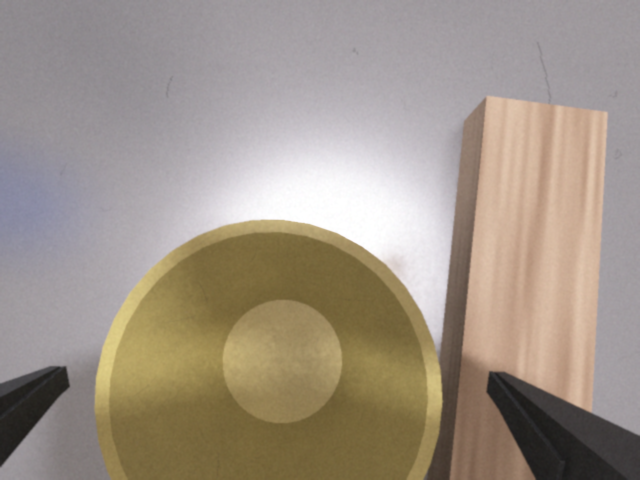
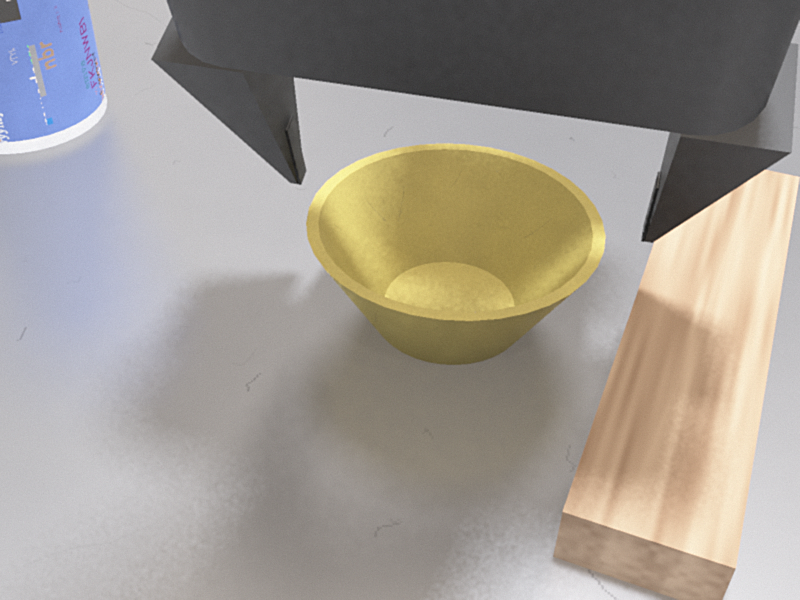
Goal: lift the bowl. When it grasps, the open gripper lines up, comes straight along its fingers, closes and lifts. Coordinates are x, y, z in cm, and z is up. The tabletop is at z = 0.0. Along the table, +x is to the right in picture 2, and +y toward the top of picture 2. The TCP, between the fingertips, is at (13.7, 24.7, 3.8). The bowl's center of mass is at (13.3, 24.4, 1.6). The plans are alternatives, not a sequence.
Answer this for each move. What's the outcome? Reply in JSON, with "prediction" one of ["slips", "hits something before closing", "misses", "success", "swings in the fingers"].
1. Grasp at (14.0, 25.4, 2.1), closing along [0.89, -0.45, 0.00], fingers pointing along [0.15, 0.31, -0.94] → {"prediction": "success"}
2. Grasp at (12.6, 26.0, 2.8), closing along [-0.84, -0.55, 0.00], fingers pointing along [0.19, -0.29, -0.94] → {"prediction": "success"}
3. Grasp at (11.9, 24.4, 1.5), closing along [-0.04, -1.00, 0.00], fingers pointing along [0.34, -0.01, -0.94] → {"prediction": "success"}
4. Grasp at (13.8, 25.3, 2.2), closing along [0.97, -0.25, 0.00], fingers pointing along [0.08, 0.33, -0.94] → {"prediction": "success"}
